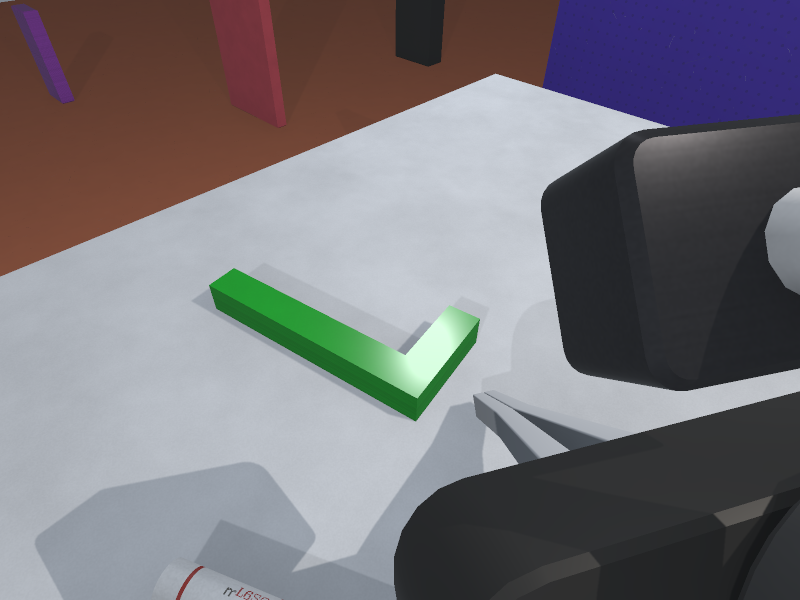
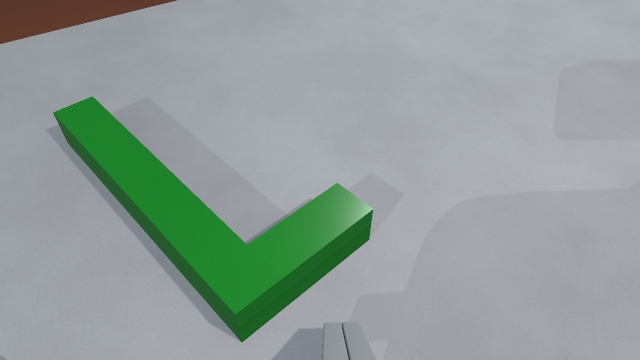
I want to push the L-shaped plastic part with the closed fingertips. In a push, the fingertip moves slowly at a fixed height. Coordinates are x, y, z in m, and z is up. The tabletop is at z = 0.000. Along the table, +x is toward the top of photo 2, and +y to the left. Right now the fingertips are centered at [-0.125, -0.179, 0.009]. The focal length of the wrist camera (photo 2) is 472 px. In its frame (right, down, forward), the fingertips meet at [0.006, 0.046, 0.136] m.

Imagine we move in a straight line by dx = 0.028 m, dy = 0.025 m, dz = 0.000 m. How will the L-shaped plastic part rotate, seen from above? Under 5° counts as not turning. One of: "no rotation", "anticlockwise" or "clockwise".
no rotation
